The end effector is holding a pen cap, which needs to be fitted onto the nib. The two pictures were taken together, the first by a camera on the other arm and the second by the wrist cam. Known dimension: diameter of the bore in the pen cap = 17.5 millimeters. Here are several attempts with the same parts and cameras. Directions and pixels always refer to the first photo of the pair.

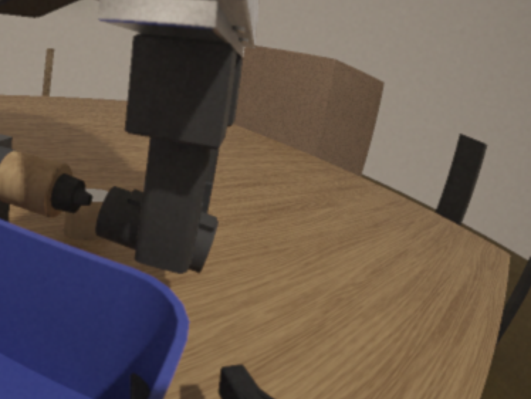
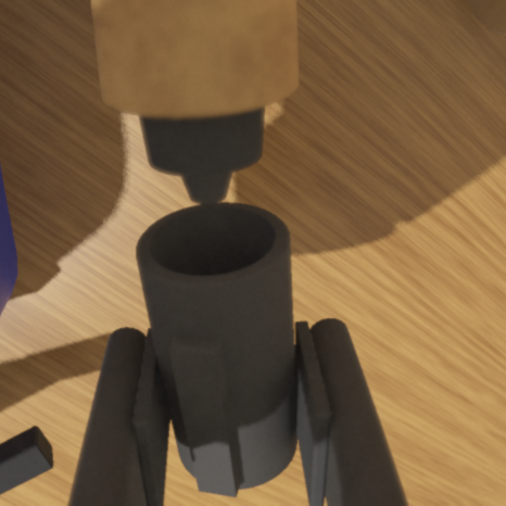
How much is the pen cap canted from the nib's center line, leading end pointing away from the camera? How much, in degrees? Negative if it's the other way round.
-3.8
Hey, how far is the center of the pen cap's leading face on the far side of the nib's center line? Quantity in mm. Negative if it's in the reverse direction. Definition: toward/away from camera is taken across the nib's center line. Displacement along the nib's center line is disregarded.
1.1
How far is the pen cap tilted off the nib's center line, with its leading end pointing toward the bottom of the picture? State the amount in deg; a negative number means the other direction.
-3.4
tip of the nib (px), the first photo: (90, 200)

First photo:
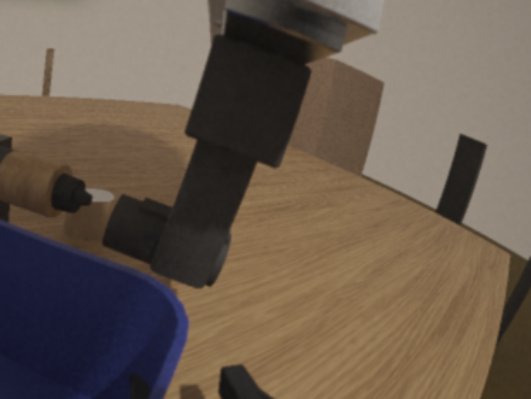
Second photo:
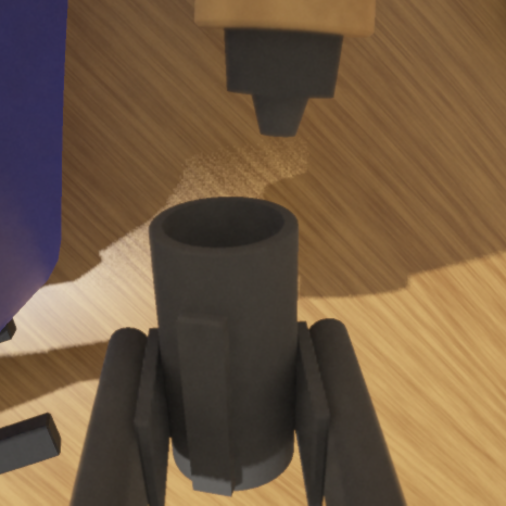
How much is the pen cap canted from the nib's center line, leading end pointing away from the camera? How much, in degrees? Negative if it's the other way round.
-7.3
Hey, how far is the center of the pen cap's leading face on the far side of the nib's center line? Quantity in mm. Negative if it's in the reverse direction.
-5.4
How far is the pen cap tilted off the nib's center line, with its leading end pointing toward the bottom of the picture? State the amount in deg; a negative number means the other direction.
-4.6
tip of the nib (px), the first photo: (90, 200)
